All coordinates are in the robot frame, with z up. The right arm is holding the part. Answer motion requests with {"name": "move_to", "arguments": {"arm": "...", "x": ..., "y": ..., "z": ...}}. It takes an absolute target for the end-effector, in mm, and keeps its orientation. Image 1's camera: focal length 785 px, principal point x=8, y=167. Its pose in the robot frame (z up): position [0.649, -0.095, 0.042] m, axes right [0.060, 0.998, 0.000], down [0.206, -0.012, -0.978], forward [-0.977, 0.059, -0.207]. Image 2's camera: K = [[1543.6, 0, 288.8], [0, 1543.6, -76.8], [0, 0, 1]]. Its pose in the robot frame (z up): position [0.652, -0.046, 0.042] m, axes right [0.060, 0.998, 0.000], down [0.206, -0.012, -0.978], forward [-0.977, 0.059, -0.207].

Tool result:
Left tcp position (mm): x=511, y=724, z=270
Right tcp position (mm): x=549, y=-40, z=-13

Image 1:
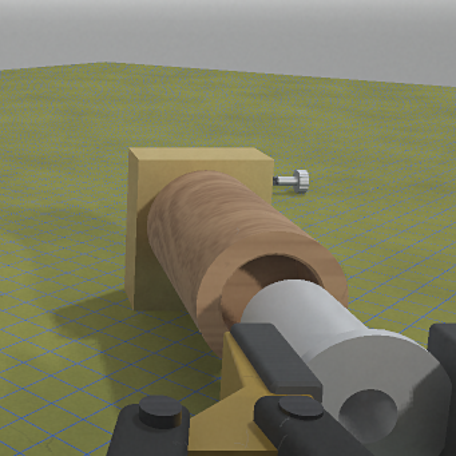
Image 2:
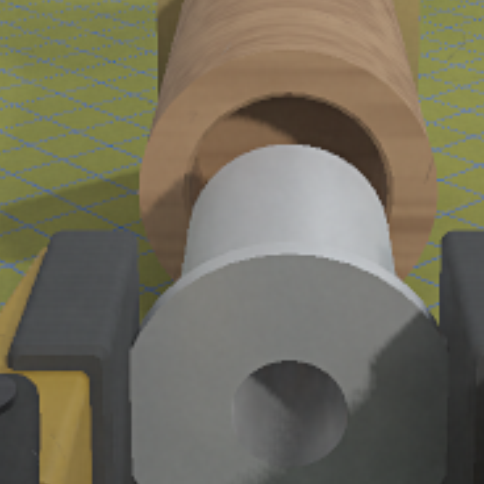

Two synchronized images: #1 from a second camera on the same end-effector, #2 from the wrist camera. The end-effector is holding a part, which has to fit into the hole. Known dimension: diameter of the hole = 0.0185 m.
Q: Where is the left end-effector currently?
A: x=511, y=724, z=270
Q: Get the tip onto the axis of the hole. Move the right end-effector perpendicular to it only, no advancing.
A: {"name": "move_to", "arguments": {"arm": "right", "x": 549, "y": -40, "z": -13}}
